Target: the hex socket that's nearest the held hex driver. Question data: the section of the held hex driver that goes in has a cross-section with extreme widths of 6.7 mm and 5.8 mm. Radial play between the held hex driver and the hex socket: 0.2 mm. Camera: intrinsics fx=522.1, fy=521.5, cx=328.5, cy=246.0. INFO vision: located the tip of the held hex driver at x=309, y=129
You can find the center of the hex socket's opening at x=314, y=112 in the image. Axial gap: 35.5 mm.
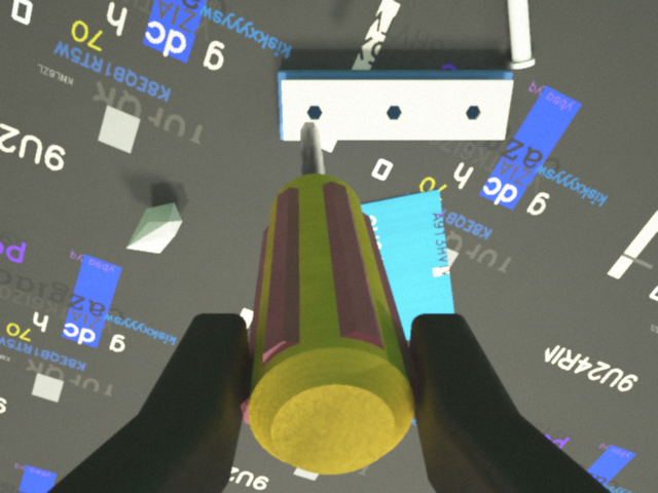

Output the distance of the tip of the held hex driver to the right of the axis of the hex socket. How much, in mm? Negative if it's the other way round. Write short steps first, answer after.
Tip at x=309, y=129, hex socket at x=314, y=112
Gap along the axis ≈ 35.5 mm
Pushed straight in, it lands at x=311, y=108
Its miss has a component of 3.0 px to the left
Scale that way ≈ 2.37 px/mm
Offset = 3.0 / 2.37 = 1.3 mm
=> -1.3
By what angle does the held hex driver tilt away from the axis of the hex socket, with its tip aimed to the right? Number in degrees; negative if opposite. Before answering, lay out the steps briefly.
Tip at x=309, y=129
50 mm back along its center line: x=313, y=176
If it were straight, that would be at x=305, y=174
The difference has a component of 8.1 px to the right
At about 3.62 px/mm, that's 8.1 / 3.62 = 2.2 mm
Its back end leans asin(2.2 / 50) = 3° that way, so its tip points to the left
=> -3
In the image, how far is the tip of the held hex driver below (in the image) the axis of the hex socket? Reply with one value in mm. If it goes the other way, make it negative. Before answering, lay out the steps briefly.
Tip at x=309, y=129, hex socket at x=314, y=112
Gap along the axis ≈ 35.5 mm
Pushed straight in, it lands at x=311, y=108
Its miss has a component of 4.2 px toward the top of the picture
Scale that way ≈ 2.39 px/mm
Offset = 4.2 / 2.39 = 1.8 mm
=> -1.8
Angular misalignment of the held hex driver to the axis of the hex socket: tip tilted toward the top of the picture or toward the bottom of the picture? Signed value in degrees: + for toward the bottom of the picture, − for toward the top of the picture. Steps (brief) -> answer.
Tip at x=309, y=129
50 mm back along its center line: x=313, y=176
If it were straight, that would be at x=305, y=174
The difference has a component of 2.6 px toward the bottom of the picture
At about 3.46 px/mm, that's 2.6 / 3.46 = 0.8 mm
Its back end leans asin(0.8 / 50) = 1° that way, so its tip points toward the top of the picture
=> -1
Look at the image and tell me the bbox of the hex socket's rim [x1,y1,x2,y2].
[306, 105, 322, 120]
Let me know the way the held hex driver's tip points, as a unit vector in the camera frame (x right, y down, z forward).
[-0.05, -0.46, 0.89]
